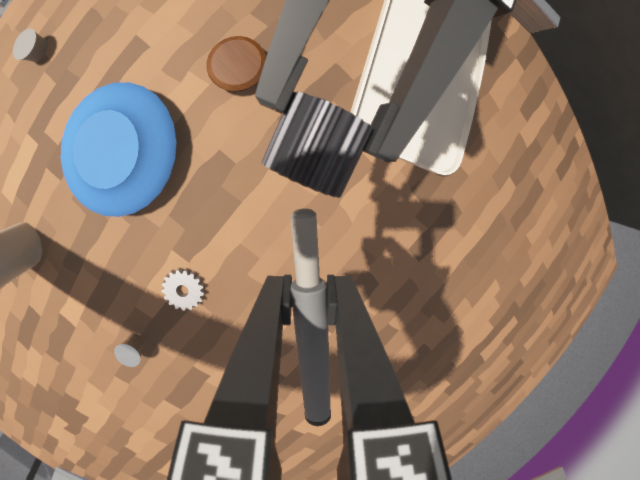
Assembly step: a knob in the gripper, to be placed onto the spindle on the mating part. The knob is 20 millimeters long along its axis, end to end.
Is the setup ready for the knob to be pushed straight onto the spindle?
Not yet. Tilt the knob's back end 28° to the left and 3° nearer to the camera, pivoting on its leading end. Shift the knob 1.6 mm further from the camera. Then guide it straight on.
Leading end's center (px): (301, 178)
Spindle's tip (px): (303, 211)
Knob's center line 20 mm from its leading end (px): (333, 110)
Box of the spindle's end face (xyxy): [293, 208, 313, 214]
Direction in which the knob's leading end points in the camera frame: [-0.41, 0.86, 0.29]
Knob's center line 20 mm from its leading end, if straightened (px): (296, 103)
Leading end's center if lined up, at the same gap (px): (300, 177)
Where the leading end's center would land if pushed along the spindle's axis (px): (303, 213)
